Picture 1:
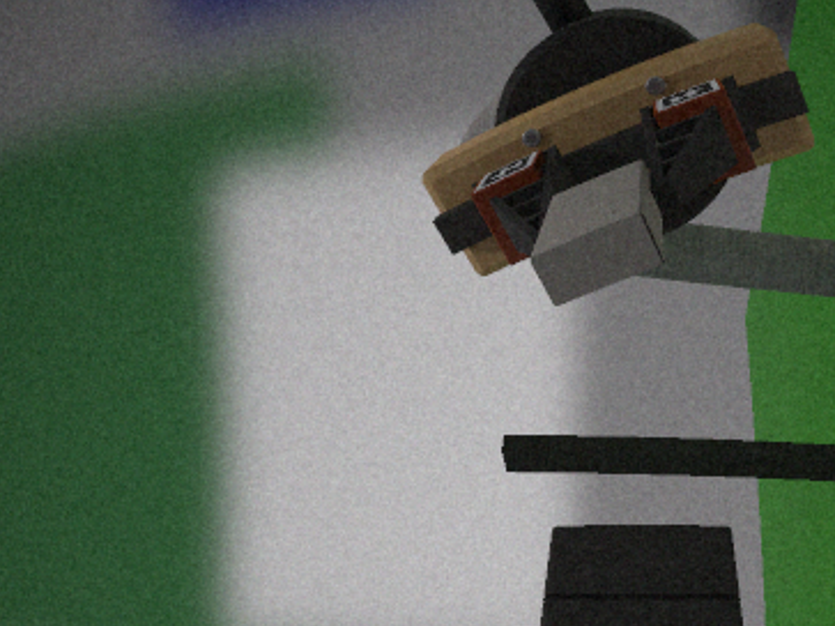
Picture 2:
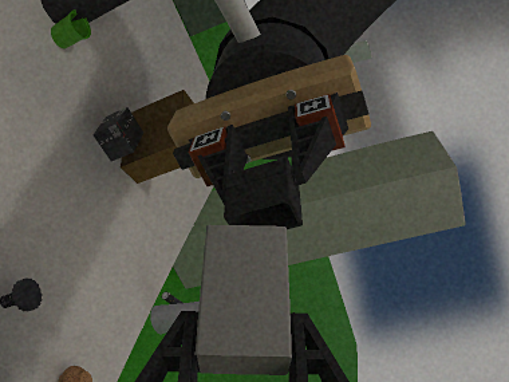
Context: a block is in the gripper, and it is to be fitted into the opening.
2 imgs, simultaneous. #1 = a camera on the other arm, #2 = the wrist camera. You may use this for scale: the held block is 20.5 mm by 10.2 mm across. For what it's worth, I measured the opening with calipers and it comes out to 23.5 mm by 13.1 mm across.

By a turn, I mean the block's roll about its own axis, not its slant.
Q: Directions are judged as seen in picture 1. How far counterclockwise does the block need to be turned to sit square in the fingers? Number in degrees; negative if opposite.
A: 0

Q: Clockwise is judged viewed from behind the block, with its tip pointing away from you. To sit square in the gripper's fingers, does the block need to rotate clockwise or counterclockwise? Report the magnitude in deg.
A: 0°
